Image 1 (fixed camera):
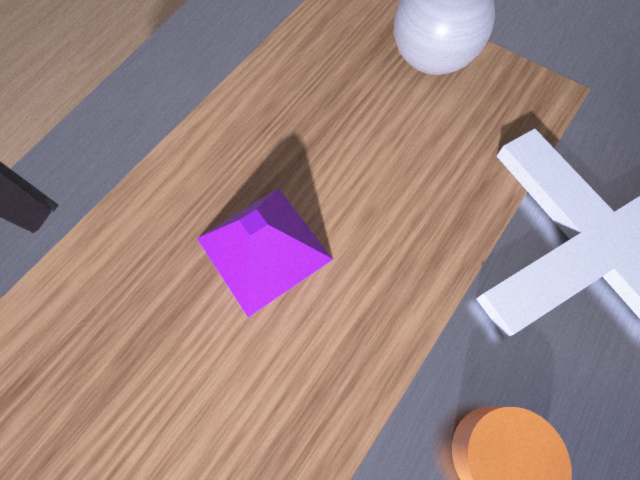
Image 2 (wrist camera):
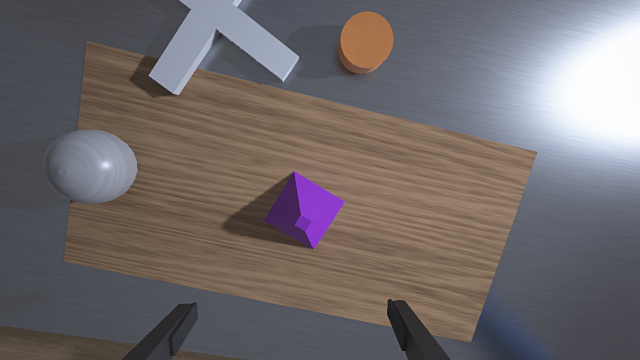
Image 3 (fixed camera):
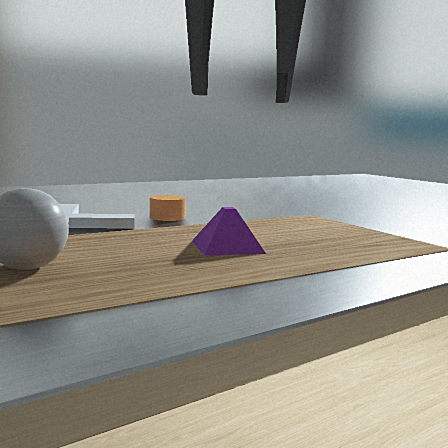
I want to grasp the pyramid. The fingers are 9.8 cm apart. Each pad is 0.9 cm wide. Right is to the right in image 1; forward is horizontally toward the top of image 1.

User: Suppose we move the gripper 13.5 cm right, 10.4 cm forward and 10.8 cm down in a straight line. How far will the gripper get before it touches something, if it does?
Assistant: About 14.1 cm
